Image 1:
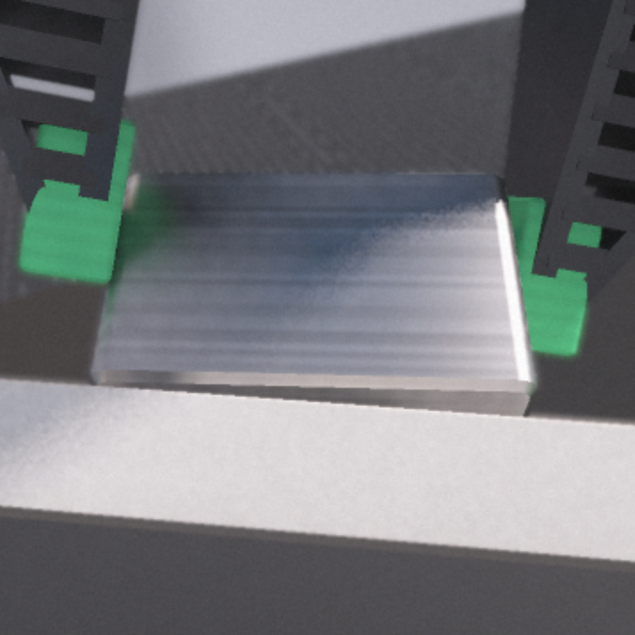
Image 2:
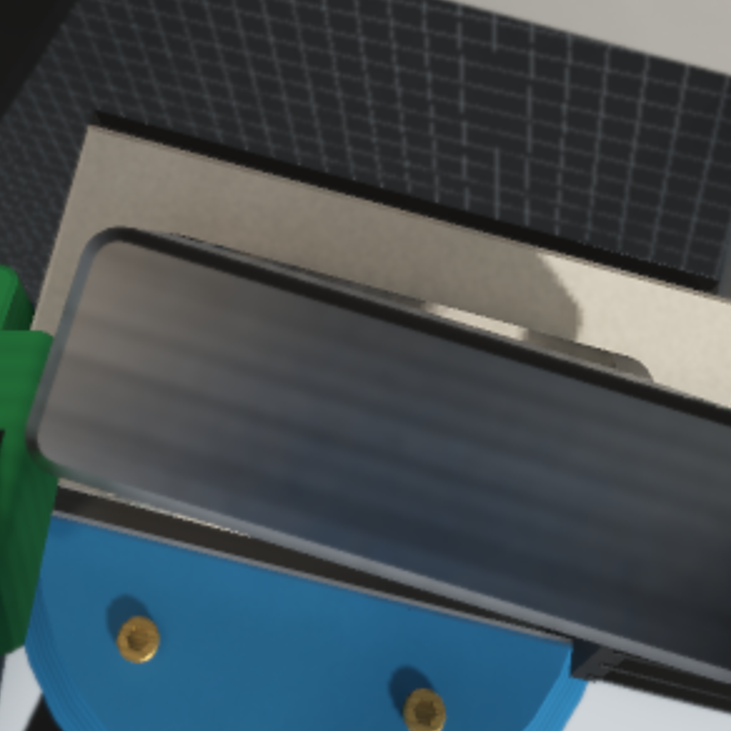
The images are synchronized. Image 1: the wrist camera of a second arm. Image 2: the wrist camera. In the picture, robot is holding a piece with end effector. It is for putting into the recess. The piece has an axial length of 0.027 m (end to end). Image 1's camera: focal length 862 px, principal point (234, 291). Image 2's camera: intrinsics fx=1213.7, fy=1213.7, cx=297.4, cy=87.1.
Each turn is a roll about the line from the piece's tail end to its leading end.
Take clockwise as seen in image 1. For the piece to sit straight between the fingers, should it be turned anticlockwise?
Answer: no

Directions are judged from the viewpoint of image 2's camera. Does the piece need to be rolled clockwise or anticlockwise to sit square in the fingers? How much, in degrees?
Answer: 17° anticlockwise

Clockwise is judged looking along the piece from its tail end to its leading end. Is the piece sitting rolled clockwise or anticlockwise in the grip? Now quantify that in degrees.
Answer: 17° clockwise

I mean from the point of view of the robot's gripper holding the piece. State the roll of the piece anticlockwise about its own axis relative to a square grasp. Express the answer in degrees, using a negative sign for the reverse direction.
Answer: -17
